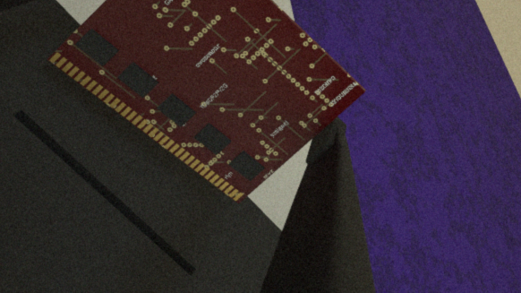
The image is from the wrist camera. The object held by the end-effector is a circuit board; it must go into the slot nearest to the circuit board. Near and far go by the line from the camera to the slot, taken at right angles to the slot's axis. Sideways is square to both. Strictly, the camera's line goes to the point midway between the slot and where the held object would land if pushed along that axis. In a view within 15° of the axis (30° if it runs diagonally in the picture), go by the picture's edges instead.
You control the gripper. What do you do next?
Swing the circuit board's tail end 9 degrees down in the image and 14 degrees closer to the camera, pivoting on its leading end. Turn it 3 degrees clockwise, as seen from its tail end. Shift the circuit board 9 mm down in the image and 10 mm closer to the camera. Then guide it straight in.
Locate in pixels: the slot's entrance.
(111, 198)
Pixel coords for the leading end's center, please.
(151, 136)
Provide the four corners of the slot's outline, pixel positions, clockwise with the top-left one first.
(13, 115), (22, 110), (195, 268), (190, 275)
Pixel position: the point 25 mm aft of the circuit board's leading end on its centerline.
(205, 85)
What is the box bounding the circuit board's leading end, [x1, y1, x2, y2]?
[51, 61, 236, 201]
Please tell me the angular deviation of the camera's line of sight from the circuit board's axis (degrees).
53
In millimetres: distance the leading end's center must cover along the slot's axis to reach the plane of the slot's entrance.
17 mm
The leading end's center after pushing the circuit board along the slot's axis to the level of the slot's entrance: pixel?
(119, 157)
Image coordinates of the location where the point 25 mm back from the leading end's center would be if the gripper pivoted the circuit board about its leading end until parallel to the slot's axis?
(201, 101)
